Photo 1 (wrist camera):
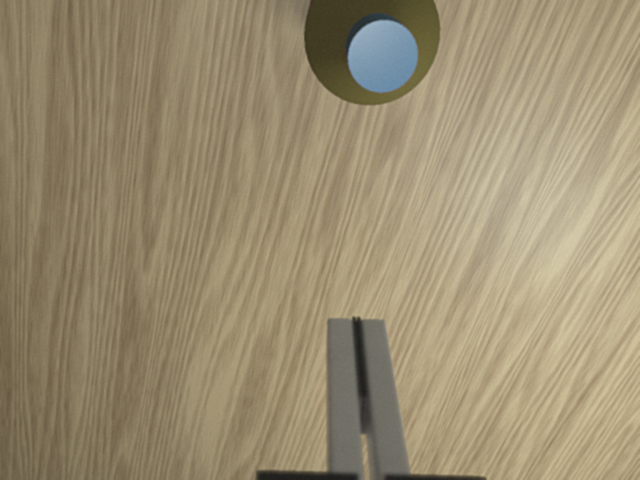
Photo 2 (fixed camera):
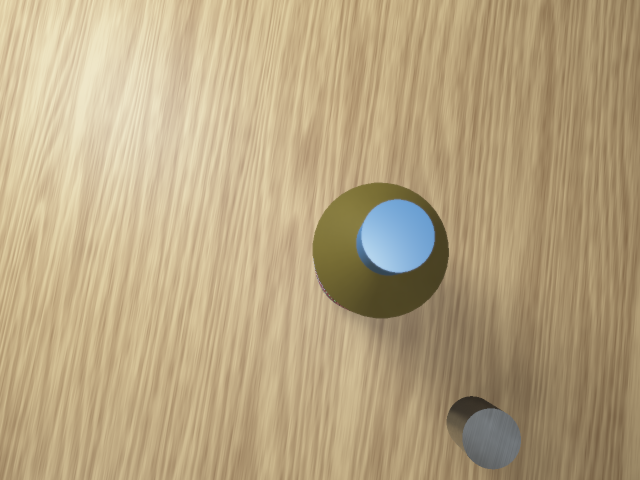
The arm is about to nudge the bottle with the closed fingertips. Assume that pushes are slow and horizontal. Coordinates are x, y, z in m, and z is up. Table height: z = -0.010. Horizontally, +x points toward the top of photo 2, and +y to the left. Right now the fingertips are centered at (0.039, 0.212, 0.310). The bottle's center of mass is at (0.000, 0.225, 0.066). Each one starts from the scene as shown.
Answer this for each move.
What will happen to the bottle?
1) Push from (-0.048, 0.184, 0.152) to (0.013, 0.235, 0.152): It starts to tip over.
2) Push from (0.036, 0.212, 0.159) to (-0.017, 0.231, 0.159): It starts to tip over.
